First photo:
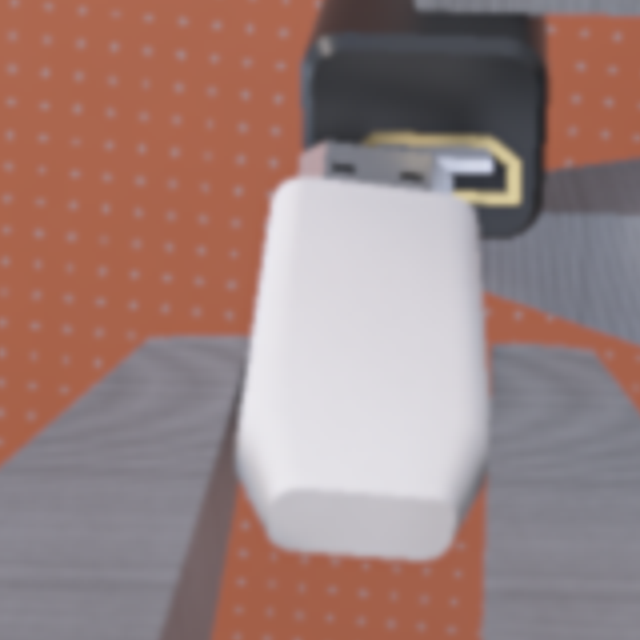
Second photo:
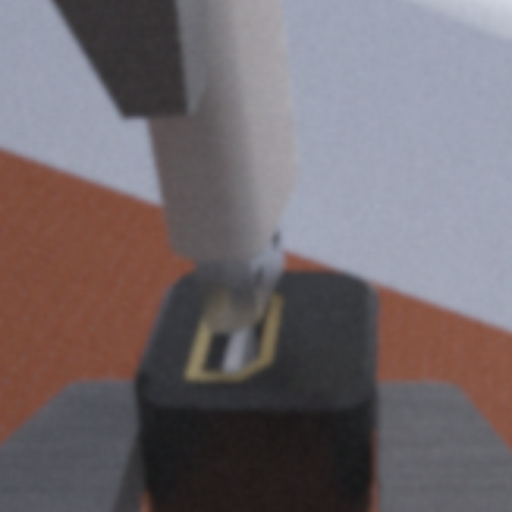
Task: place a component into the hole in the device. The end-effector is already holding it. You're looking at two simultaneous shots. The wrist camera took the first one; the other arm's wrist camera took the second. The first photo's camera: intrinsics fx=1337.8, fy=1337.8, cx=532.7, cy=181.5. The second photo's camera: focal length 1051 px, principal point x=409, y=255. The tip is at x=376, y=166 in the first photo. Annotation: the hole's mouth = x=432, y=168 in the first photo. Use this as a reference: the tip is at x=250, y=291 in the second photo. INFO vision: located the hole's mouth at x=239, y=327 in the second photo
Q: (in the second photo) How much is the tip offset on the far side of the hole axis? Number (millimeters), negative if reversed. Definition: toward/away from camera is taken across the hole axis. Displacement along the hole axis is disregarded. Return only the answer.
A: 5
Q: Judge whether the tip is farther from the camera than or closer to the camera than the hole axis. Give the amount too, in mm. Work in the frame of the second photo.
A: Farther, 5 mm
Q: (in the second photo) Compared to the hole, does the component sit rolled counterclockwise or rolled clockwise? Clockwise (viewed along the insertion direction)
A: Clockwise
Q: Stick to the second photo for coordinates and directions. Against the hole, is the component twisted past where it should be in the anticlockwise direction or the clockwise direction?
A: clockwise
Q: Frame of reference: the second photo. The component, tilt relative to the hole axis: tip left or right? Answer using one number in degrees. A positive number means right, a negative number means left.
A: 5
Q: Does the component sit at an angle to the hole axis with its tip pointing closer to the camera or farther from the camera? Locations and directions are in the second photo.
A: Farther
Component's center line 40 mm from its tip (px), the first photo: x=363, y=488
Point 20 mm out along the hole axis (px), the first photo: x=418, y=289
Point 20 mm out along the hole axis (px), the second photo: x=228, y=130
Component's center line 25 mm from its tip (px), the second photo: x=215, y=52
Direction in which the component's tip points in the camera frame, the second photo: [0.04, 0.83, 0.55]
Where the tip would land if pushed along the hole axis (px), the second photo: x=250, y=298
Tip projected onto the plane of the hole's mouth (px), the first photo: x=376, y=162
